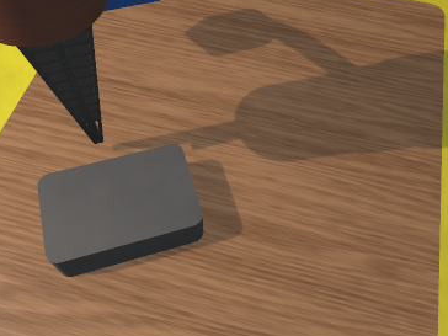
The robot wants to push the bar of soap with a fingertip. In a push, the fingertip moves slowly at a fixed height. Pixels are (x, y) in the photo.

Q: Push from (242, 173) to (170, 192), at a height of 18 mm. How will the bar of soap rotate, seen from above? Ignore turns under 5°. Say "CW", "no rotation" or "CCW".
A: no rotation
